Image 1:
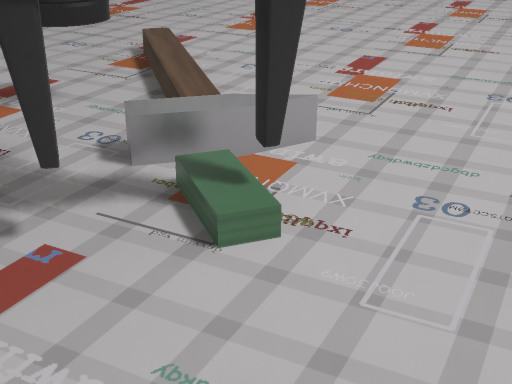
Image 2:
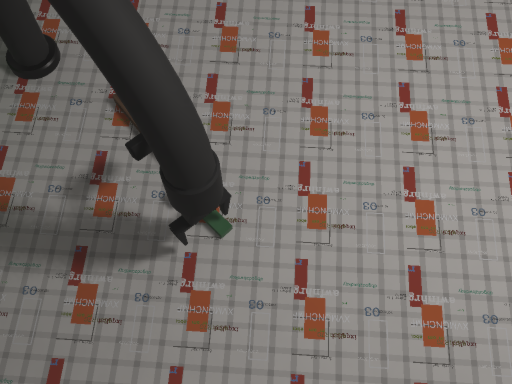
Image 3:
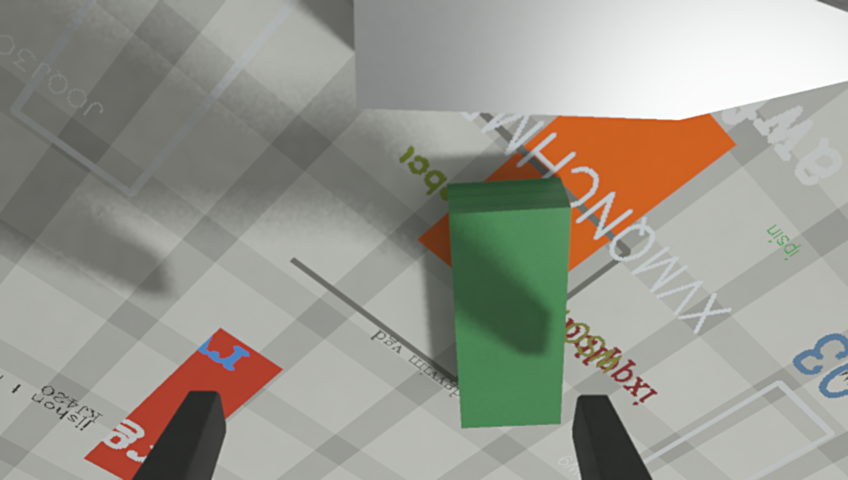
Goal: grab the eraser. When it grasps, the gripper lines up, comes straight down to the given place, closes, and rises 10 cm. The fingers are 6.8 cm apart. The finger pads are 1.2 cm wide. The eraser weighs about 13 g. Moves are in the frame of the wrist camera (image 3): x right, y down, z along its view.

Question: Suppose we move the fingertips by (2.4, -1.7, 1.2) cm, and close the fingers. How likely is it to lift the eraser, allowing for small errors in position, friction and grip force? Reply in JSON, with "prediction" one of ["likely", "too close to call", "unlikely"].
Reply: {"prediction": "likely"}

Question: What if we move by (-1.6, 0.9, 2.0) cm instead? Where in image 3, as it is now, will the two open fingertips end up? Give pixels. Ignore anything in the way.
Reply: (175, 427) and (481, 430)

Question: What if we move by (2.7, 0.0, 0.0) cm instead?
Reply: (360, 409) and (710, 412)

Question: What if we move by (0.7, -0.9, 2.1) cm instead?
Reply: (282, 347) and (585, 350)
